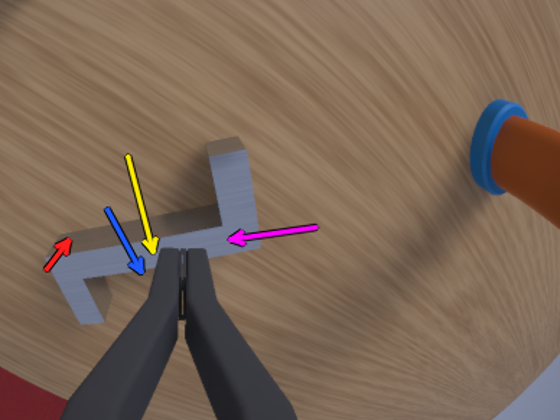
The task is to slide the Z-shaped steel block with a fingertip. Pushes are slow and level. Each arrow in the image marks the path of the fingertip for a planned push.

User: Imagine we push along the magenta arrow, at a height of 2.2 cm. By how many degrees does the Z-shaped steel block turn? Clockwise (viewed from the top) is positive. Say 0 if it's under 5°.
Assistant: 0
